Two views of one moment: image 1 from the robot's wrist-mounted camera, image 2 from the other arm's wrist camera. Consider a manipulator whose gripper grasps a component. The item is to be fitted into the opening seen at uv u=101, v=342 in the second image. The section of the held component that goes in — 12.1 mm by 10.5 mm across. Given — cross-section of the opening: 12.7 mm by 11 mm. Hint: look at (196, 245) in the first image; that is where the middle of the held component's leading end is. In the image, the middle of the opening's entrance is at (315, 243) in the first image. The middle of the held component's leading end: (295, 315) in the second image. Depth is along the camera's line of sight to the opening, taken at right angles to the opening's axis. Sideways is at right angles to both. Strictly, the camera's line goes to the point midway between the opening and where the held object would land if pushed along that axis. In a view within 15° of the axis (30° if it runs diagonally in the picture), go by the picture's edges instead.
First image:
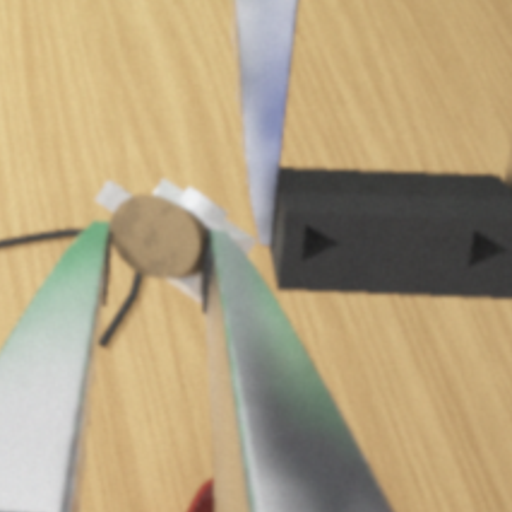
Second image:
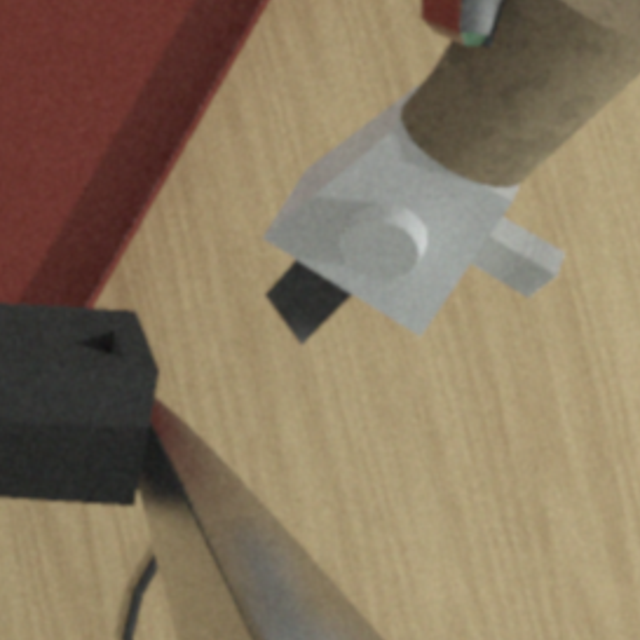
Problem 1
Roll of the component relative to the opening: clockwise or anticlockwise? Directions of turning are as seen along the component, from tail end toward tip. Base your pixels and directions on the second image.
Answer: Clockwise
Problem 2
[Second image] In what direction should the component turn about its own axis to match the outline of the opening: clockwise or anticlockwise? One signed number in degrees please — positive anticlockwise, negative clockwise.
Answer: 29
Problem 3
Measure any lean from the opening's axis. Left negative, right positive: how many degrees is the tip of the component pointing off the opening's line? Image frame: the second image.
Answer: -18°
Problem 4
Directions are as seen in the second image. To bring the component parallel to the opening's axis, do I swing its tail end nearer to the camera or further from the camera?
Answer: Further
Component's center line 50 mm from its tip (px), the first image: (171, 240)
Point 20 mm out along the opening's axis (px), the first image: (326, 277)
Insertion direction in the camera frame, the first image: [0.03, -0.38, 0.93]
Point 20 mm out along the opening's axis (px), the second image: (115, 250)
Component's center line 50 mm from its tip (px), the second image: (472, 131)
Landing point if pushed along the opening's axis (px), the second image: (284, 359)
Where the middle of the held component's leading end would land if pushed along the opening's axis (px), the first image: (195, 230)
